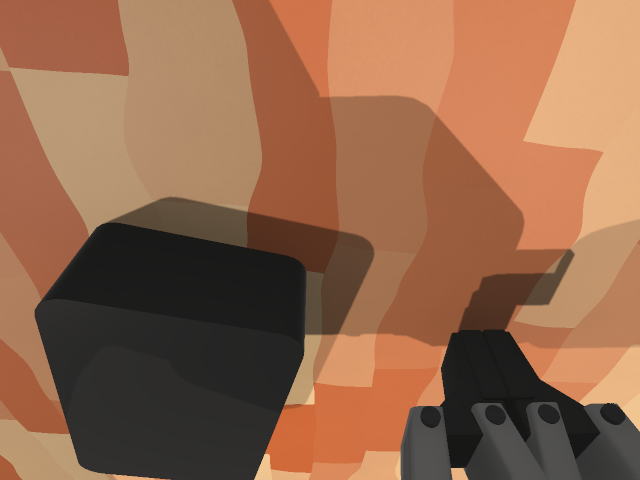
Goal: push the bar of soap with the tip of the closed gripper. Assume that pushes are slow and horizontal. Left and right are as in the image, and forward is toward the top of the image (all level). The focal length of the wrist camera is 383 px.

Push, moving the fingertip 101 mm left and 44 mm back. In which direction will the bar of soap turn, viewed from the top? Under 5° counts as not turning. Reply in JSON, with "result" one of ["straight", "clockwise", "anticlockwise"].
{"result": "clockwise"}

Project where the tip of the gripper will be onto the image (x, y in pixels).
(177, 423)

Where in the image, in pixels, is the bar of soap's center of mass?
(185, 376)

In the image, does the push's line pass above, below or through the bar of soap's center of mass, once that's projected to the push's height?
Below it

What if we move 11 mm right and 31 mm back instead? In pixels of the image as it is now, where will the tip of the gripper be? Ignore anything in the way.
(482, 402)

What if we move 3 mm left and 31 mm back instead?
(444, 403)

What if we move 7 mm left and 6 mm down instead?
(445, 336)

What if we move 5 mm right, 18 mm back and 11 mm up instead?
(485, 417)
